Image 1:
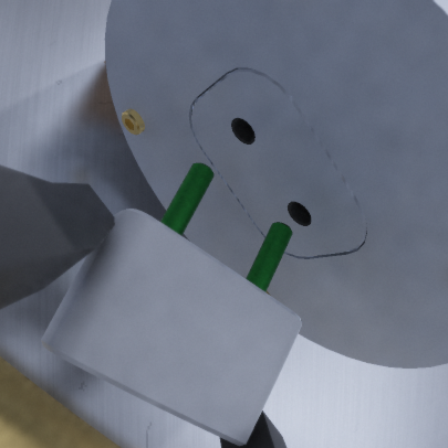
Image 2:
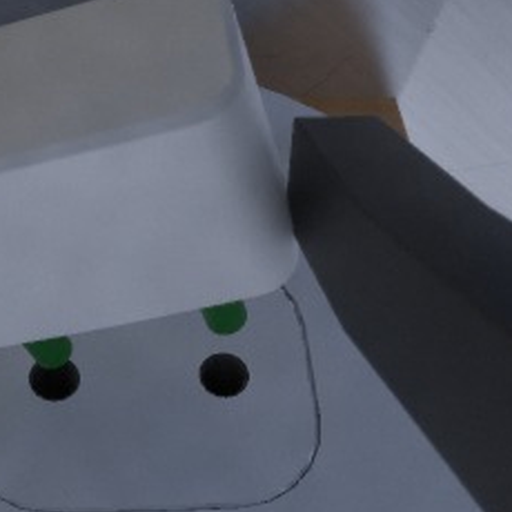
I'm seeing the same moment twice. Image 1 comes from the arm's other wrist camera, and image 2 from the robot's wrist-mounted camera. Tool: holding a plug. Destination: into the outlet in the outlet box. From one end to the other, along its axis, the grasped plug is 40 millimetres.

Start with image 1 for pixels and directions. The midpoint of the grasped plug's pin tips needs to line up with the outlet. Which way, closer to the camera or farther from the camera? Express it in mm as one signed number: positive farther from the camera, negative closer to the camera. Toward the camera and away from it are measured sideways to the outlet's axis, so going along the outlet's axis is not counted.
-1.1

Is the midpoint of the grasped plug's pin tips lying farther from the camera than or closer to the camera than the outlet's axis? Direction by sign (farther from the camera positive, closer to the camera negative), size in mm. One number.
1.1

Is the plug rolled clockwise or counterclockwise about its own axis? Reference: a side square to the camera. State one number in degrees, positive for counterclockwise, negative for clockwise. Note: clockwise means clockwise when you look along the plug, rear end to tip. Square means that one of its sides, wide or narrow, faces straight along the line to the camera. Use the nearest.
-22

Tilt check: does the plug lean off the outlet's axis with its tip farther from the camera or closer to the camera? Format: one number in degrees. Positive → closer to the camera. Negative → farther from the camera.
5

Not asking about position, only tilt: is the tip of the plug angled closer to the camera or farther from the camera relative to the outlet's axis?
Closer

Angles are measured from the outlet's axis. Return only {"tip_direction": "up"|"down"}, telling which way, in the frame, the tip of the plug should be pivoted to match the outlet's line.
{"tip_direction": "down"}
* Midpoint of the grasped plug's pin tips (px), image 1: [245, 198]
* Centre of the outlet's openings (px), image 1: [272, 173]
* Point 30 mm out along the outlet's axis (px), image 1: [156, 272]
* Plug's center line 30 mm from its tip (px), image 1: [170, 346]
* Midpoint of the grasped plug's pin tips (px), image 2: [139, 337]
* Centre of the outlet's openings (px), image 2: [140, 377]
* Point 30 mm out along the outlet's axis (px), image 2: [168, 221]
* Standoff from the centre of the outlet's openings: 7.6 mm
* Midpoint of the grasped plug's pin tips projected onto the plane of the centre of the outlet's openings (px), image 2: [134, 369]
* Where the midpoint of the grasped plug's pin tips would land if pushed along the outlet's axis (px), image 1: [270, 176]
